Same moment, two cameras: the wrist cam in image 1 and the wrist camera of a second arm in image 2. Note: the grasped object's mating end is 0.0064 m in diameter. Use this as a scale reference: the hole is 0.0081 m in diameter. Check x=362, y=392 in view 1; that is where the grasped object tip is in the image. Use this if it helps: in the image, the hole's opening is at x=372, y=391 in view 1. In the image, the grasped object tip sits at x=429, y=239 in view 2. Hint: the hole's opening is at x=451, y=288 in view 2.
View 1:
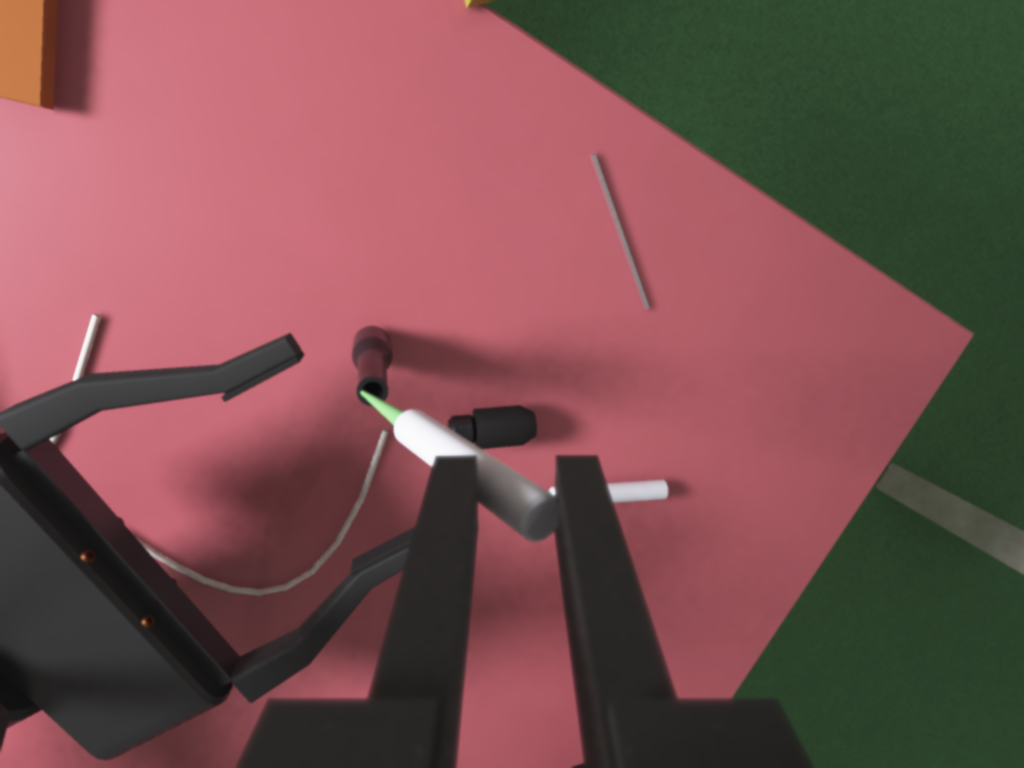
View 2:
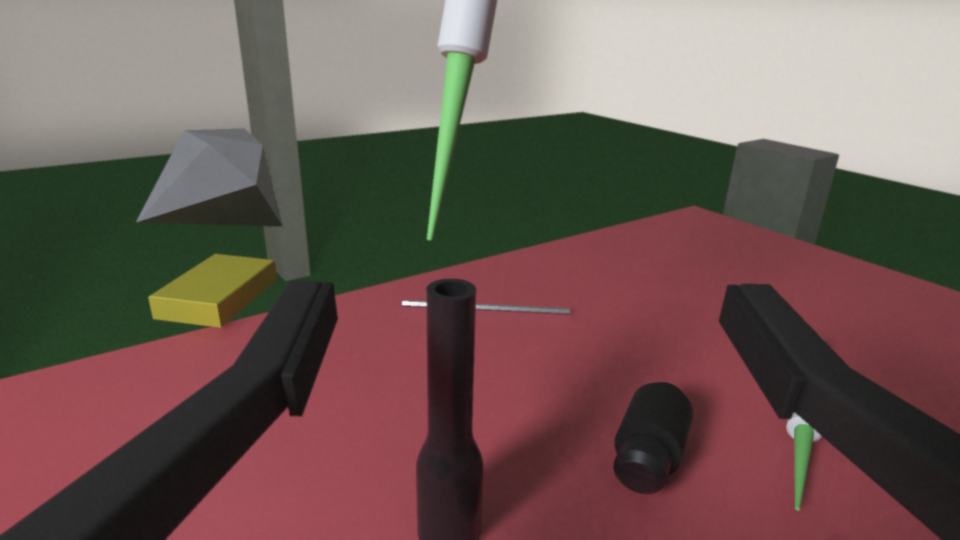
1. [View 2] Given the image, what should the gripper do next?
Swing the grasped object's tail end 10° to the left and 19° toward the viewer, pivoting on its tip. Shift the grasped object 5 mm to the right and 1 mm away from the viewer. Then push it straight in.
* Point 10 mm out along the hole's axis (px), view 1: x=372, y=399
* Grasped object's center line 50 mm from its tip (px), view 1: x=422, y=434
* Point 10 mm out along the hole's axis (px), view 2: x=451, y=250
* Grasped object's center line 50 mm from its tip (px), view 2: x=468, y=18
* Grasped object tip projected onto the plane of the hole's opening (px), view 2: x=430, y=290
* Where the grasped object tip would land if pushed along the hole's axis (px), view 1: x=362, y=382

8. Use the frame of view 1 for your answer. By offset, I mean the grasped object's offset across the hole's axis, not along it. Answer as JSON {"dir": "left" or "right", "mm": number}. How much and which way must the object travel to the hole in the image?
{"dir": "right", "mm": 4}

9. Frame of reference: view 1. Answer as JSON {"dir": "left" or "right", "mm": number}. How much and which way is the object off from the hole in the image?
{"dir": "left", "mm": 4}
